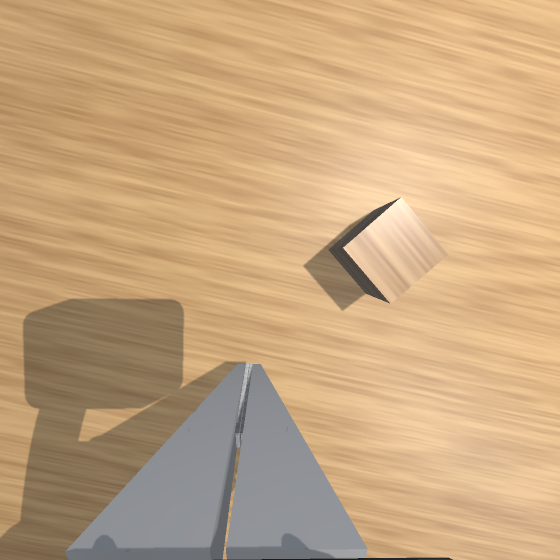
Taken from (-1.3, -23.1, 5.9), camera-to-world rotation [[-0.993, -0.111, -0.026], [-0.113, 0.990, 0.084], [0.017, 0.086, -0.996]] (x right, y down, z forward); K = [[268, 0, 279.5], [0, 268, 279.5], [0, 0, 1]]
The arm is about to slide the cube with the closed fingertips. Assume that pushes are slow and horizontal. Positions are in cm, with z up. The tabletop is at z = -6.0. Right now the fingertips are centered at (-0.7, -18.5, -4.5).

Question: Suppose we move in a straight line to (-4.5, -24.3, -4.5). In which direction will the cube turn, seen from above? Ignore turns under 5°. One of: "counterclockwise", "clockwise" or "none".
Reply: clockwise

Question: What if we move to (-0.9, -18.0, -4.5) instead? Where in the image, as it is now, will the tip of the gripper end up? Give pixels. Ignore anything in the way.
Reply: (252, 382)

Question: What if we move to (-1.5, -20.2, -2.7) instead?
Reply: (274, 343)

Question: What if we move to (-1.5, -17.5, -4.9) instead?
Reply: (267, 388)
